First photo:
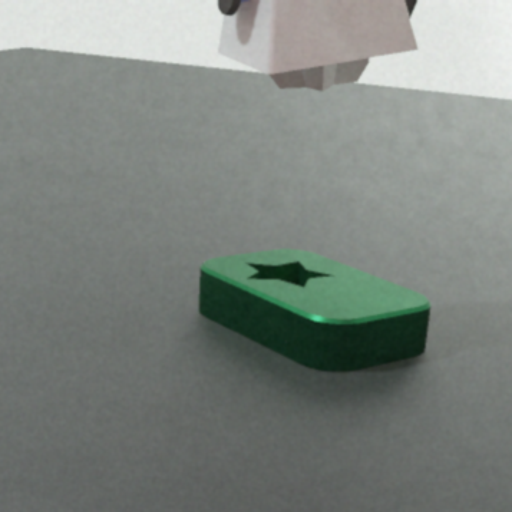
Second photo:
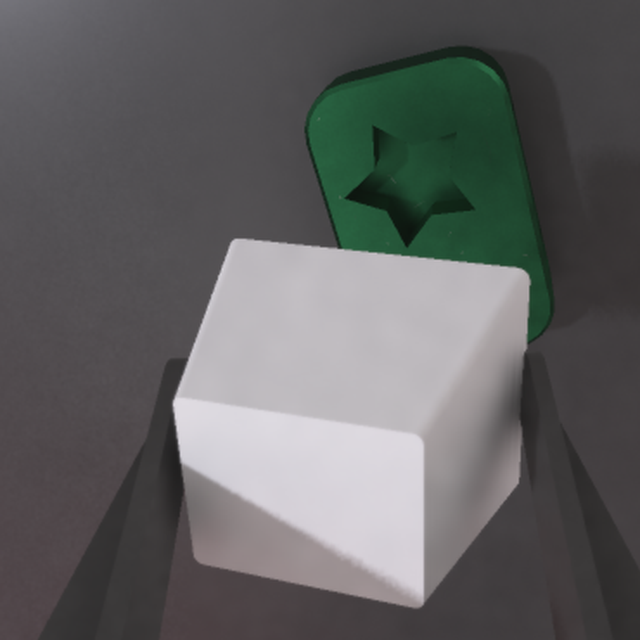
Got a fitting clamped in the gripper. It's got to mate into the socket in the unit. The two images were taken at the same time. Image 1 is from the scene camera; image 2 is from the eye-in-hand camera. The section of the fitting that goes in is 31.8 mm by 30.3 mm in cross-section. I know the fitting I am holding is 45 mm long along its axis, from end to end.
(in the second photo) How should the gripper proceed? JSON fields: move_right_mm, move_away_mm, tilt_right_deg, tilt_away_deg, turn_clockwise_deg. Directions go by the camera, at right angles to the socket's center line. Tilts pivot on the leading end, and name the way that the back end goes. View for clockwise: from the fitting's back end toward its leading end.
{"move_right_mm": -4.0, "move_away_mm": -7.2, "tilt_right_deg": 9, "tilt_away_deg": -4, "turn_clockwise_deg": -15}
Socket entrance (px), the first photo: (285, 272)
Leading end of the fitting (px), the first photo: (317, 82)
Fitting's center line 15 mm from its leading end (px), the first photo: (314, 32)
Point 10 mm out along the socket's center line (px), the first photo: (287, 244)
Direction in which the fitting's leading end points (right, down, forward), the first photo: [0.07, 0.87, 0.49]
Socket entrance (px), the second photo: (410, 183)
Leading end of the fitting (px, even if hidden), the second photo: (391, 337)
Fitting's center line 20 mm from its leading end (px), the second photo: (357, 399)
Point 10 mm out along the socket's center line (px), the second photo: (406, 197)
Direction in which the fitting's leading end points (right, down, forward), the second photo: [0.26, -0.39, 0.88]
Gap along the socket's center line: 63.7 mm
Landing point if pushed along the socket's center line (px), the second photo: (419, 214)
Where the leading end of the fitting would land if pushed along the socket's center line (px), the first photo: (301, 279)
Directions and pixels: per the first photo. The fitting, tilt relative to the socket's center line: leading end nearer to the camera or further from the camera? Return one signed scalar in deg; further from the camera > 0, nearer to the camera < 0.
+6
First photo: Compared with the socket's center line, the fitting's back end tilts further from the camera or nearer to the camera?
Nearer
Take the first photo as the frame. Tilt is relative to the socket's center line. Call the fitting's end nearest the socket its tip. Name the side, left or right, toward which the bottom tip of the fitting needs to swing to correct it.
left
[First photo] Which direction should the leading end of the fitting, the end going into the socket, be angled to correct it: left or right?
left
